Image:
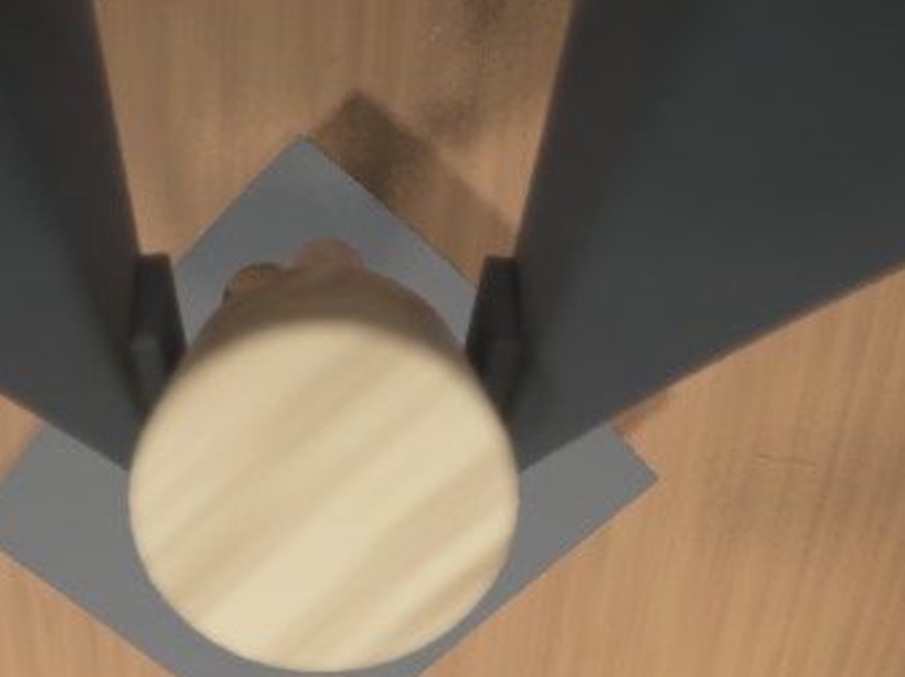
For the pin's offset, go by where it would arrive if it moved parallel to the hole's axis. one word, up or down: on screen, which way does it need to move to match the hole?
down

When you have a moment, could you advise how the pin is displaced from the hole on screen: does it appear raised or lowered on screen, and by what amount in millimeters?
Raised, 9.3 mm

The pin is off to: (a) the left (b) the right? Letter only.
b

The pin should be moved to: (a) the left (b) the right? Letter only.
a

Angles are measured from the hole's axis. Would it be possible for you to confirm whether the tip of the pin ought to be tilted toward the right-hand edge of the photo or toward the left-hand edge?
It ought to be tilted toward the right-hand edge.

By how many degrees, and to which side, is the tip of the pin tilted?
4° to the left

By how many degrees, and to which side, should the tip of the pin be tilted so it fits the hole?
4° to the right
